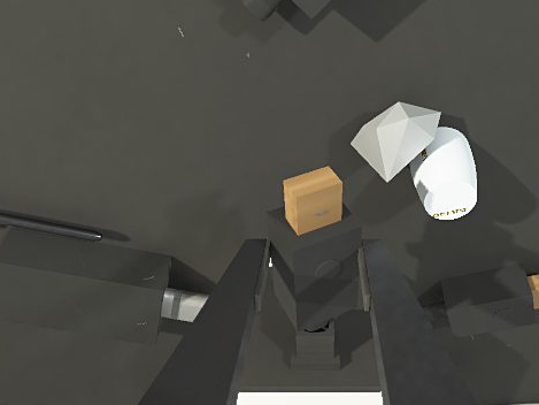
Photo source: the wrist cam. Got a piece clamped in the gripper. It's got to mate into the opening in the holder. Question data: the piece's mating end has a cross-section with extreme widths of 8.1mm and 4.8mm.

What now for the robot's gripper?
Twist the piece 27 deg clockwise, as seen from its back end. Then slide it straight in.
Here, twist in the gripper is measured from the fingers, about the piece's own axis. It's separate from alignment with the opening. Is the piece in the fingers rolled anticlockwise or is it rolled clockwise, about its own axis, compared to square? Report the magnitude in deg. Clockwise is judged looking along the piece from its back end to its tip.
Anticlockwise, 27 deg
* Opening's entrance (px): x=315, y=324
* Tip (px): x=315, y=323
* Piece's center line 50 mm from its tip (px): x=313, y=204
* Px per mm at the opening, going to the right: 3.2
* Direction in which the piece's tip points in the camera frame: [0.00, 0.71, 0.71]
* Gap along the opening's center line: 0 mm
